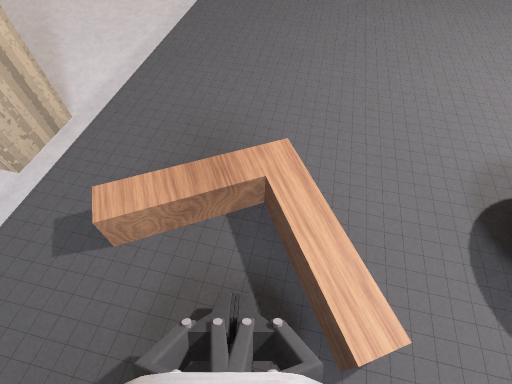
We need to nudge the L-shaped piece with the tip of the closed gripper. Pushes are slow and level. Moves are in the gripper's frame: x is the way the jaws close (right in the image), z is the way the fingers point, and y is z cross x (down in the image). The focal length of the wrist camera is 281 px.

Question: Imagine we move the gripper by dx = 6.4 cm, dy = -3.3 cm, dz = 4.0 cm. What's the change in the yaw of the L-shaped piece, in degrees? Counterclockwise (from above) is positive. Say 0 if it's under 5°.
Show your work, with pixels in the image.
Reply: The push goes from (235, 305) to (329, 227).
In the image, it goes mostly right.
The center of mass is at (253, 217). Projected to the push's height, it's at (253, 223).
The push's line passes below the center of mass.
Pushing right, below the center of mass, turns it counterclockwise.
Answer: 30
